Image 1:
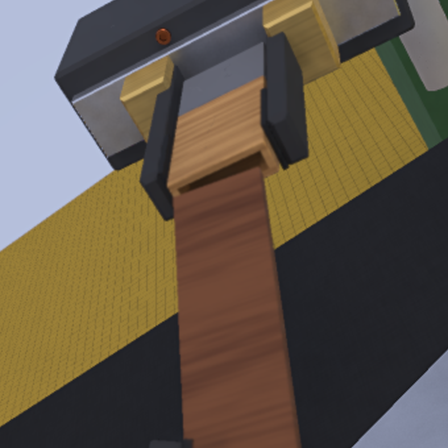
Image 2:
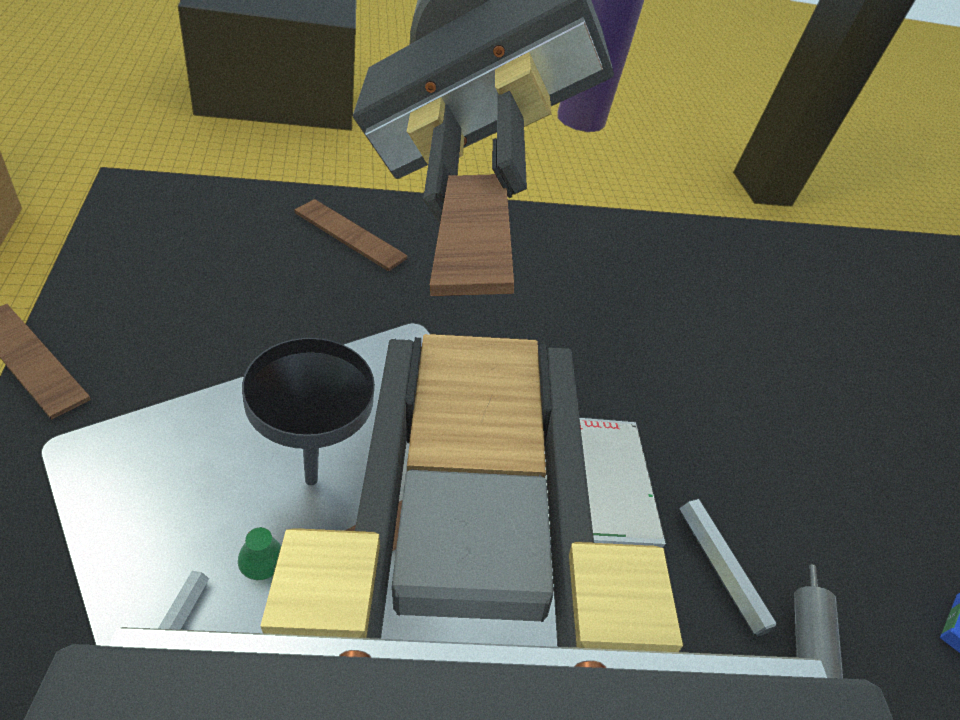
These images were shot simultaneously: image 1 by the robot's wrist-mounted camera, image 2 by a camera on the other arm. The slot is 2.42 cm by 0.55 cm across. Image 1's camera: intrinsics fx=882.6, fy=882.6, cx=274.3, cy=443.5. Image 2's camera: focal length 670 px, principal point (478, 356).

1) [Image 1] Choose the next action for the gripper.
Swing the held panel's back end 6° left and 10° towards the camera, pivoting on its tip. Twist it 5° counterclockwise, as seen from its back end. Shift the held panel 1.0 mm right and 6.7 mm away from the camera. Then push it straight in.
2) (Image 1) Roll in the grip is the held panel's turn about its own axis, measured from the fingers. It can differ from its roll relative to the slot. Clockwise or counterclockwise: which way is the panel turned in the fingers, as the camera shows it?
counterclockwise
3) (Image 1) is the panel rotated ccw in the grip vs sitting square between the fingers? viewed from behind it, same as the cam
yes
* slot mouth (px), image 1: (222, 178)
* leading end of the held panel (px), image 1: (218, 186)
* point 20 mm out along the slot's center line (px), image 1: (220, 218)
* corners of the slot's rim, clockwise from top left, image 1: (176, 188), (260, 150), (269, 168), (187, 206)
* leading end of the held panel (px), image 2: (472, 289)
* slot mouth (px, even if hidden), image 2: (479, 350)
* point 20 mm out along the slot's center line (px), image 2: (481, 301)
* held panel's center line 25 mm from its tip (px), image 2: (473, 252)
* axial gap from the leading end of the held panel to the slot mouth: 16.9 mm
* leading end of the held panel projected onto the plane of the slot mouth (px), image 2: (470, 331)
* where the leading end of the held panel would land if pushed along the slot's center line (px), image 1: (220, 154)
